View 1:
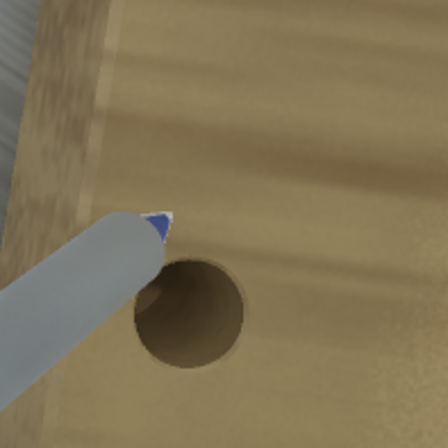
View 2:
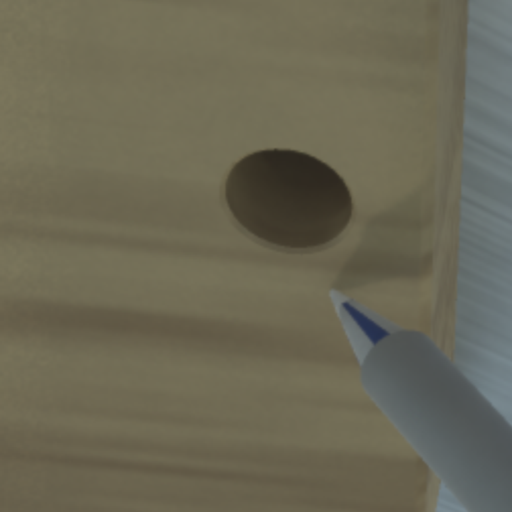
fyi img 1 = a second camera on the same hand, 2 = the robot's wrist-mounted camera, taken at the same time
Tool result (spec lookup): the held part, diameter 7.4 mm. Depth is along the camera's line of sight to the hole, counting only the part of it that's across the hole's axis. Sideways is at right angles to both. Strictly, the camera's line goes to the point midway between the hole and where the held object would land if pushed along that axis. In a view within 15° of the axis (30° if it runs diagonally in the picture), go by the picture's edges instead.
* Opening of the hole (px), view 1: (190, 315)
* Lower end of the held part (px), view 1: (169, 214)
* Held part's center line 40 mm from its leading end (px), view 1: (31, 324)
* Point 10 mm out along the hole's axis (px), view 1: (225, 336)
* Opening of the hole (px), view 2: (288, 202)
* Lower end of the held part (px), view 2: (333, 292)
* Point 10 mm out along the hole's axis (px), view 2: (267, 274)
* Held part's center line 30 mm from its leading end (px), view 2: (481, 458)
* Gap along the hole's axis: 0.0004 m
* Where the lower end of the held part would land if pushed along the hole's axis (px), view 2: (334, 290)
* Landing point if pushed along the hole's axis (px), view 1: (168, 214)
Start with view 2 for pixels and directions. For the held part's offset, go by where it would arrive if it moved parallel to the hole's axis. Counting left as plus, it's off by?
-5.9 mm
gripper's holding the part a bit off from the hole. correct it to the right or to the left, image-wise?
to the left
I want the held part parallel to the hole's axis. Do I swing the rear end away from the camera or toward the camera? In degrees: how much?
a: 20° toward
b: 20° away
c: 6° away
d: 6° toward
b
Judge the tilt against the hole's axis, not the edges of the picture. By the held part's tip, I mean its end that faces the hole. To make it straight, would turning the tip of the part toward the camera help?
Yes
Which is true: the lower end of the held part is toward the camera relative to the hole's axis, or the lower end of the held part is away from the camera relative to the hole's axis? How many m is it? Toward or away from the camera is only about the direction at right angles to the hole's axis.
Away, 0.0089 m
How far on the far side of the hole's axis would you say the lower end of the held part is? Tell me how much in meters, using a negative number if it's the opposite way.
0.0089
